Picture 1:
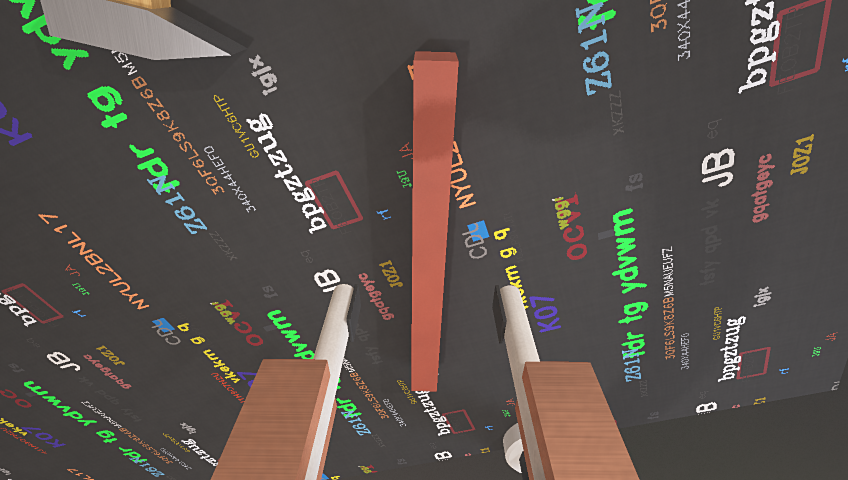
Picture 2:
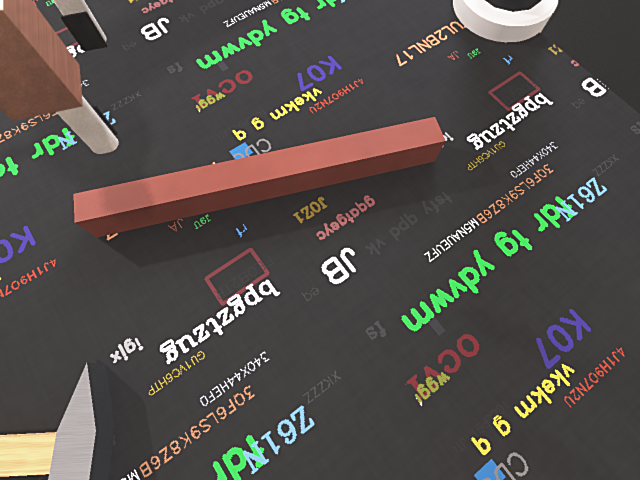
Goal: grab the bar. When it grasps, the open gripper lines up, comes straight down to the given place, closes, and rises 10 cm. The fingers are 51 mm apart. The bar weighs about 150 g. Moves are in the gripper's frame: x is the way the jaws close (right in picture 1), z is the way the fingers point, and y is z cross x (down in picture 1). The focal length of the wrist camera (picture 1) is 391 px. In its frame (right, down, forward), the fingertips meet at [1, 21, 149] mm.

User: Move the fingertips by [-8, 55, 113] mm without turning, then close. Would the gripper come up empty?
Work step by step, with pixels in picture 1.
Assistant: Open fingertips: [379, 244] and [452, 245]
Their height above the table: 12 mm
Way in: clear.
The fingers overlap it by 16 mm from their tips.
Width at the pads: 21 mm
Once gripped, the pads press on it head-on.
Weight: about 150 g
Center of mass: [428, 259], 11 mm horizontally from the middle of where it's gripped
The pads can hold that.
Answer: No.

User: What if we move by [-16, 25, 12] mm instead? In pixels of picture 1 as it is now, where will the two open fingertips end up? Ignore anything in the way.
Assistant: [334, 319] and [448, 320]

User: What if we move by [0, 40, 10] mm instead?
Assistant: [370, 345] and [481, 346]

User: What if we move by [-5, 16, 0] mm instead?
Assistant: [351, 324] and [477, 325]

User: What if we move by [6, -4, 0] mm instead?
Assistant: [374, 286] and [510, 287]

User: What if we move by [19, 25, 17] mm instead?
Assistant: [411, 312] and [523, 313]

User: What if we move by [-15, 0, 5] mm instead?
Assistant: [324, 285] and [454, 286]

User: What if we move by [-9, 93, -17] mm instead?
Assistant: [352, 464] and [459, 466]

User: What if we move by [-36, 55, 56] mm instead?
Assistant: [319, 300] and [407, 301]
